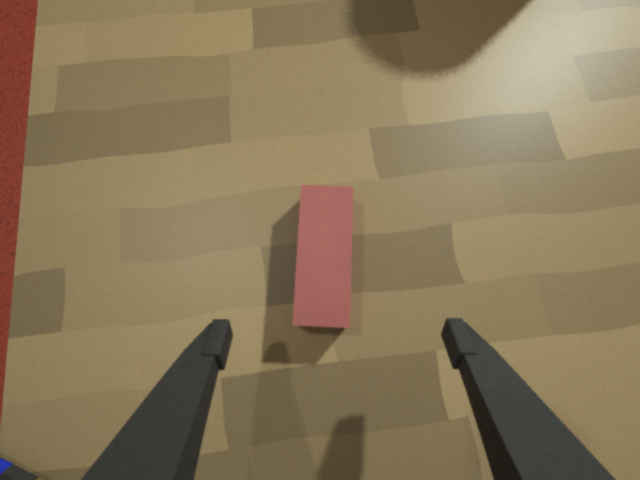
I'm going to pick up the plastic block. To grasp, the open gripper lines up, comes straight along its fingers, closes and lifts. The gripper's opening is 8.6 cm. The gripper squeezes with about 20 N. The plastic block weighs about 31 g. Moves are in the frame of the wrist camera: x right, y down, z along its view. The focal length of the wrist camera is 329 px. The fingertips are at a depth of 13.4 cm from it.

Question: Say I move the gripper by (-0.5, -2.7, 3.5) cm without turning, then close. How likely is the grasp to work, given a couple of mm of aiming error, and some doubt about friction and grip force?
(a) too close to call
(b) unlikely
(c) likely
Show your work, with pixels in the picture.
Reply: Open fingertips: (241, 256) and (407, 255)
Their height above the table: 1.2 cm
Way in: clear.
The fingers overlap it by 1.3 cm from their tips.
Width at the pads: 2.7 cm
Once gripped, the pads press on it head-on.
Weight: about 31 g
Center of mass: (324, 255)
The pads can hold that.
Answer: c

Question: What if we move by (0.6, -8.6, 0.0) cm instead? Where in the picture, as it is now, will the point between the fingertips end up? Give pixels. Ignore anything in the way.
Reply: (351, 115)

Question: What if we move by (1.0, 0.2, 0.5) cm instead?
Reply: (359, 327)
